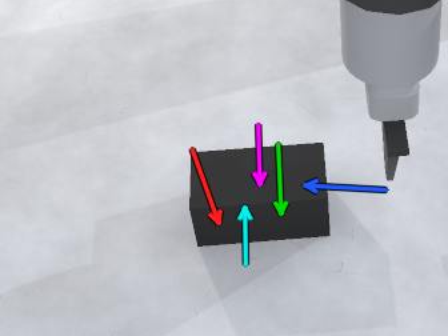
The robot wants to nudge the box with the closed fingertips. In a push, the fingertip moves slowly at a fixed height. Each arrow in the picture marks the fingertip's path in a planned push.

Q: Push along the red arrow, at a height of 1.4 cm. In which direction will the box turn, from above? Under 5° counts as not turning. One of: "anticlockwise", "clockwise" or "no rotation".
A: anticlockwise

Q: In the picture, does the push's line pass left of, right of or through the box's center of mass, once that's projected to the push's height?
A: Left of it

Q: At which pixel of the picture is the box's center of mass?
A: [260, 194]

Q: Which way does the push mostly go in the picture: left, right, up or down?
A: down

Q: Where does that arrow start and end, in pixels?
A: From [192, 149] to [218, 222]
